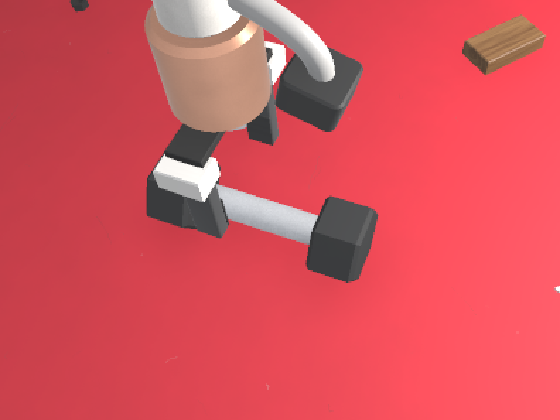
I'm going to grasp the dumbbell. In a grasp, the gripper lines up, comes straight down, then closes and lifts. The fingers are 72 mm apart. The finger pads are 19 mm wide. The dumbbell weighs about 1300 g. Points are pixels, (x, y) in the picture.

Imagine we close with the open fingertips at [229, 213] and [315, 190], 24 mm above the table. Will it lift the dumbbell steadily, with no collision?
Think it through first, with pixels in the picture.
Way in: a finger hits the dumbbell at [221, 193].
Answer: No
